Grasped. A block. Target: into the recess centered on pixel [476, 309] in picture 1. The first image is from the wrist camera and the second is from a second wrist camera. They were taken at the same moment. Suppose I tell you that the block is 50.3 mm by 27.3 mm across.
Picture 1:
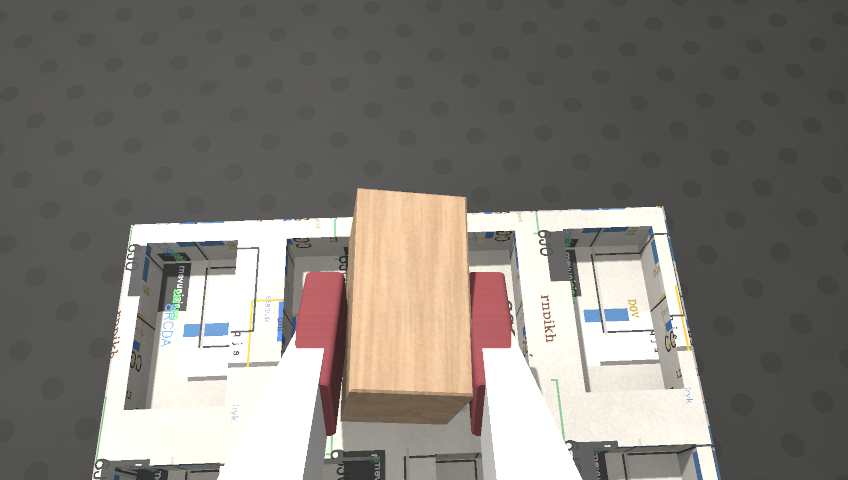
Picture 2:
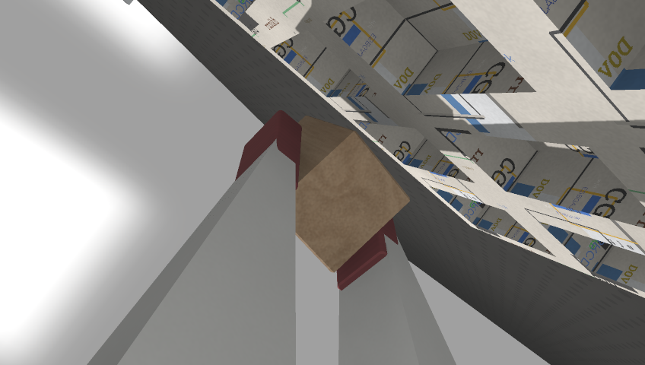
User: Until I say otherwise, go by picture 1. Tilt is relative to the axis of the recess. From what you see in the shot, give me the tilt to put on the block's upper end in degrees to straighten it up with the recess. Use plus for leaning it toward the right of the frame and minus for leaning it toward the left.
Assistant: -9°

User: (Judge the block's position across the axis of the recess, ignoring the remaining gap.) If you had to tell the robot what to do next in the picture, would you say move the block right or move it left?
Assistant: I'd say move it right.

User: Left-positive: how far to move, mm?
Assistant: -22.5 mm

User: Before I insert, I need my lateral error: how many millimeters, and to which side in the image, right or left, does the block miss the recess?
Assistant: 22.5 mm, left

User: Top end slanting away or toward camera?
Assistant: away

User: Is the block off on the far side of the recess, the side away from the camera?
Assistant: No

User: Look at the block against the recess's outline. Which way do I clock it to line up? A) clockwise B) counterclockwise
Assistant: B

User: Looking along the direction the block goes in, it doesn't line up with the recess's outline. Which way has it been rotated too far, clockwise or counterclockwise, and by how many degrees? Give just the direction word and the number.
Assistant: clockwise 2
